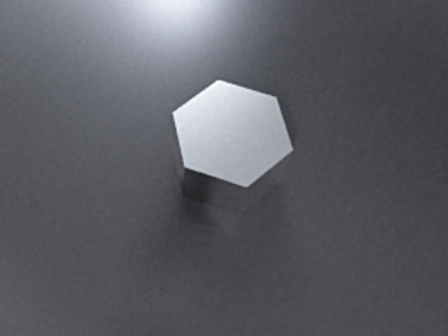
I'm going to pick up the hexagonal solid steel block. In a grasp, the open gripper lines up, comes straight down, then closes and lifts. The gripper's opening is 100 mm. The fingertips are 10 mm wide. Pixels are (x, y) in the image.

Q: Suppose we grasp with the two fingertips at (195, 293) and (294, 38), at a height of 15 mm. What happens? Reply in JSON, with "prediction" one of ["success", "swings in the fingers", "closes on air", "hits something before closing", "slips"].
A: {"prediction": "success"}
